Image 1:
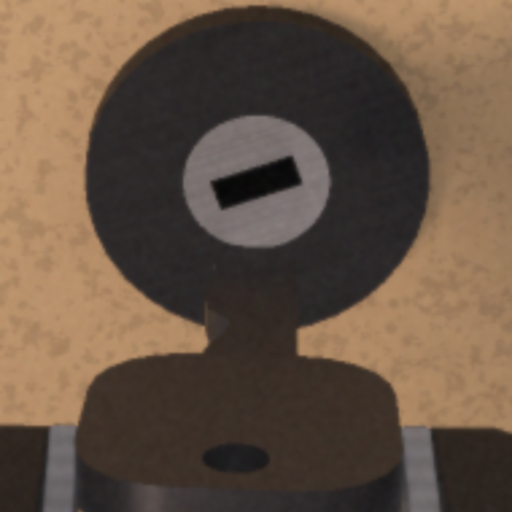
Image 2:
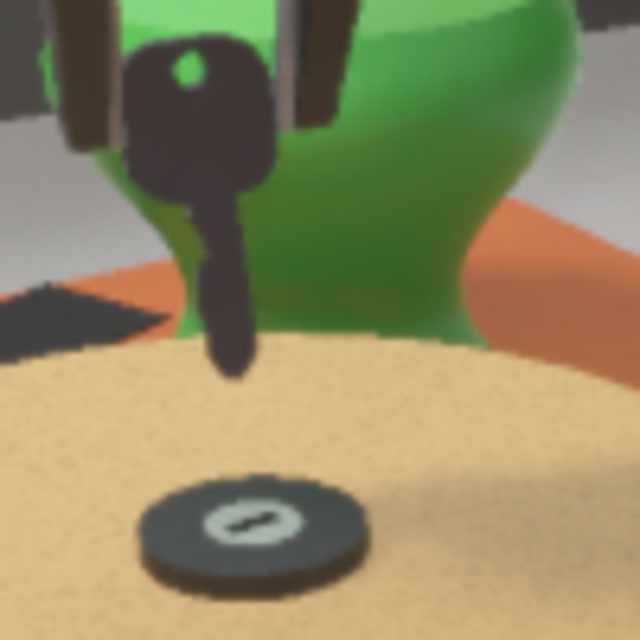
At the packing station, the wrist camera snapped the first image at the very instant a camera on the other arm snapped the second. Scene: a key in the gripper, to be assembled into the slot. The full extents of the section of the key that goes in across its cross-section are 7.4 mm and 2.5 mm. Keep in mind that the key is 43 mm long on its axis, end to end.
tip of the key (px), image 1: [251, 260]
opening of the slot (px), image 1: [256, 182]
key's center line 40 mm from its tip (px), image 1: [235, 489]
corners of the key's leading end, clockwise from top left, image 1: [237, 245], [265, 246], [265, 275], [237, 275]
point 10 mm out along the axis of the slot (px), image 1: [259, 232]
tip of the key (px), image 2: [233, 378]
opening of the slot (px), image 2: [253, 523]
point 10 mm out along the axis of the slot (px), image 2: [248, 454]
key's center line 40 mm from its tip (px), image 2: [188, 65]
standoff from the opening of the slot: 0.0200 m
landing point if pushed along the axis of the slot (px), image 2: [241, 516]
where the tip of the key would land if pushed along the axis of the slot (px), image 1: [245, 158]
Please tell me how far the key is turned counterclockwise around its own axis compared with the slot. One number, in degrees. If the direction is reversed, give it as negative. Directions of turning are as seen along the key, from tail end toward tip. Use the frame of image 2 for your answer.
-19
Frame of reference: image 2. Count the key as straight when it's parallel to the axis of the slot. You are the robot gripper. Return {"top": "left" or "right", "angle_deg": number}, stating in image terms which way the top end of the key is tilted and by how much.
{"top": "left", "angle_deg": 4}
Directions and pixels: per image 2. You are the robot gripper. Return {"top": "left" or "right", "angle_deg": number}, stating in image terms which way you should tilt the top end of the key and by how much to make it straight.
{"top": "right", "angle_deg": 4}
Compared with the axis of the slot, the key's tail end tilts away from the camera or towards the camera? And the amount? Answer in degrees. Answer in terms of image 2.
away, 7 degrees
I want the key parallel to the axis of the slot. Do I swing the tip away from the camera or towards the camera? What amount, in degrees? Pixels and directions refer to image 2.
away, 7 degrees
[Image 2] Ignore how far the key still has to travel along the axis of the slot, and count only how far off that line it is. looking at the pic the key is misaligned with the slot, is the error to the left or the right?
to the left
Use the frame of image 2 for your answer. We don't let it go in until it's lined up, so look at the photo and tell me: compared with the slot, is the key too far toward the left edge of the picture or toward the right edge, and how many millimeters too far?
Toward the left edge, 1.5 mm
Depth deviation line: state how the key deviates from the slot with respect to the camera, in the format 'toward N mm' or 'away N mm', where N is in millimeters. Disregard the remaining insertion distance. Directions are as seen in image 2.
away 2.2 mm
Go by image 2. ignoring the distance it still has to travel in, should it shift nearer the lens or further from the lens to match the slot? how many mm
nearer the lens, 2.2 mm
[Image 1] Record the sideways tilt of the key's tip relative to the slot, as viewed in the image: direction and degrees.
Right, 2°
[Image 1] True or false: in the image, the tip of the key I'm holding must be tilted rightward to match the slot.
False
